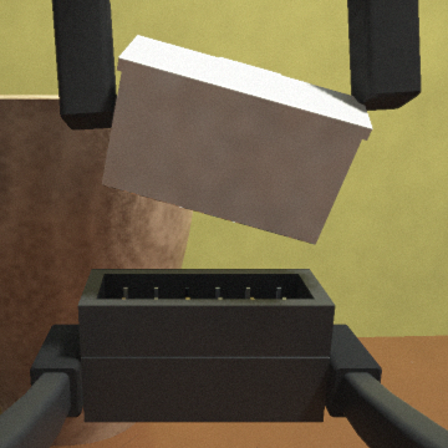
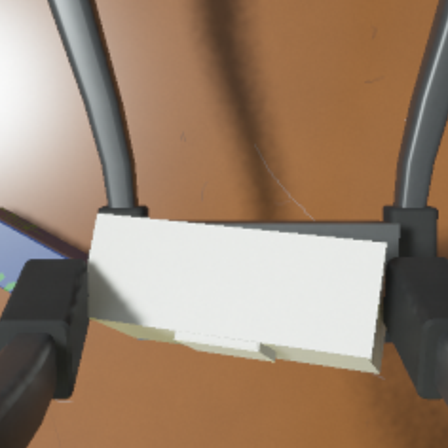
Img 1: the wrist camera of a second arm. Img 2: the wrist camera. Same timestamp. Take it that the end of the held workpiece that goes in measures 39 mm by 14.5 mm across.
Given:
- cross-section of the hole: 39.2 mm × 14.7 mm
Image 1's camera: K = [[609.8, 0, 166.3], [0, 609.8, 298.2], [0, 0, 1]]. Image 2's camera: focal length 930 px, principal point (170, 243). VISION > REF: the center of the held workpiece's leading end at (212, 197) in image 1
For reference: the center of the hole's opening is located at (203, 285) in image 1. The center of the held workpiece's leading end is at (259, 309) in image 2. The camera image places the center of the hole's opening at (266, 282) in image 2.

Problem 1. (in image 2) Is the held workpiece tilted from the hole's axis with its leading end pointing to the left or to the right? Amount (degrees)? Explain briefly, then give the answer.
Leading end at (259, 309)
20 mm back along its center line: (229, 284)
If it were straight, that would be at (261, 327)
The difference has a component of 32.6 px to the left
At about 7.42 px/mm, that's 32.6 / 7.42 = 4.4 mm
Its rear end leans asin(4.4 / 20) = 13° that way, so its leading end points to the right
Answer: 13° right
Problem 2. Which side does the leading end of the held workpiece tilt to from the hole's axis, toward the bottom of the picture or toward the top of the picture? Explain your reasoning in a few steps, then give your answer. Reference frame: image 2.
Leading end at (259, 309)
20 mm back along its center line: (229, 284)
If it were straight, that would be at (261, 327)
The difference has a component of 41.4 px toward the top of the picture
At about 7.33 px/mm, that's 41.4 / 7.33 = 5.6 mm
Its rear end leans asin(5.6 / 20) = 16° that way, so its leading end points toward the bottom of the picture
Answer: down
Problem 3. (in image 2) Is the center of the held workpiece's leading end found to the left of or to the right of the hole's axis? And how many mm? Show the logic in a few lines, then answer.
Leading end at (259, 309), hole at (266, 282)
Gap along the axis ≈ 16.4 mm
Pushed straight in, it lands at (258, 297)
Its miss has a component of 8.4 px to the left
Scale that way ≈ 5.8 px/mm
Offset = 8.4 / 5.8 = 1.4 mm
Answer: 1.4 mm left
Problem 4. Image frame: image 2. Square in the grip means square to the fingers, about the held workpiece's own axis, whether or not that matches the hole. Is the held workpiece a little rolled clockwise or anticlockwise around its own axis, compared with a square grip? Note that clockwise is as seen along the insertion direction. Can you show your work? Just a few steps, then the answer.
Across its leading end, its midline runs from (252, 355) to (266, 264)
Square in the fingers, that would run from (260, 355) to (258, 264)
So it's rolled about 10° clockwise
Answer: clockwise
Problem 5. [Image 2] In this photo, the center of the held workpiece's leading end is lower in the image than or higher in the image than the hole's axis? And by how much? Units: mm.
2.6 mm lower
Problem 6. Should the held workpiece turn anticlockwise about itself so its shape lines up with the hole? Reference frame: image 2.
yes
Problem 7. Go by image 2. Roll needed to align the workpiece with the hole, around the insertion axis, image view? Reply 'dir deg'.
ccw 7
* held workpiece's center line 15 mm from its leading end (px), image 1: (235, 120)
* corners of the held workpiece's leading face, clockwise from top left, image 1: (119, 154), (312, 208), (315, 245), (101, 185)
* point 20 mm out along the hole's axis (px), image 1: (205, 180)
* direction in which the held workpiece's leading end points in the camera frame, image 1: [-0.22, 0.77, 0.59]
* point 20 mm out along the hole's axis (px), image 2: (269, 295)
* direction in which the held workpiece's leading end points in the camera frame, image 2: [0.29, 0.24, 0.93]
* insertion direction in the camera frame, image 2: [0.08, -0.05, 1.00]
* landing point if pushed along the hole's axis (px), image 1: (210, 281)
